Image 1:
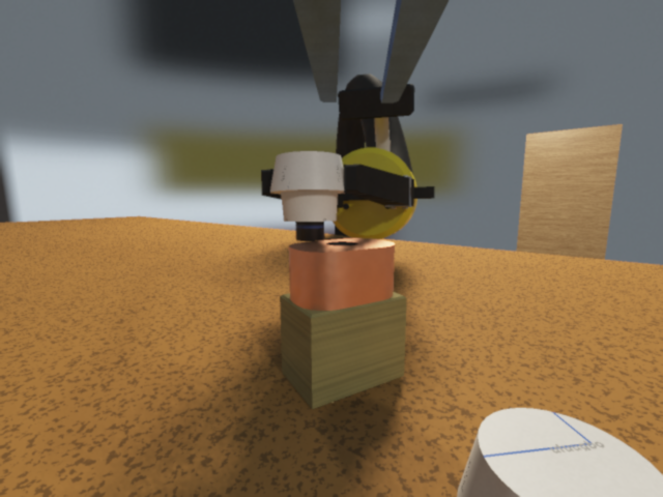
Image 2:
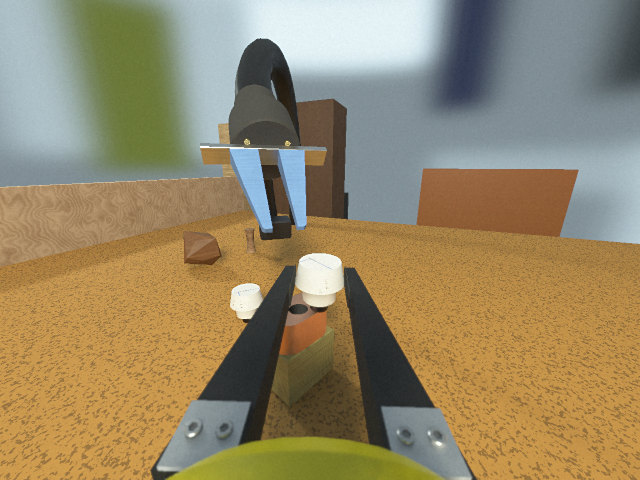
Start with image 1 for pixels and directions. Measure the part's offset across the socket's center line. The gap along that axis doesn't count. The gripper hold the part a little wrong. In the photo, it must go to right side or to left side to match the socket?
Right side
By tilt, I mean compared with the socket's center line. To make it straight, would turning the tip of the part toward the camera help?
No
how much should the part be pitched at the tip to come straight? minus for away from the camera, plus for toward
-3°
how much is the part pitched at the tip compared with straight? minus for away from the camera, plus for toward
+3°
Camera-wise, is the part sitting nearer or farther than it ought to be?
farther
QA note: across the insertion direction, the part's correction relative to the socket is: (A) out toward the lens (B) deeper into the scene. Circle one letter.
A
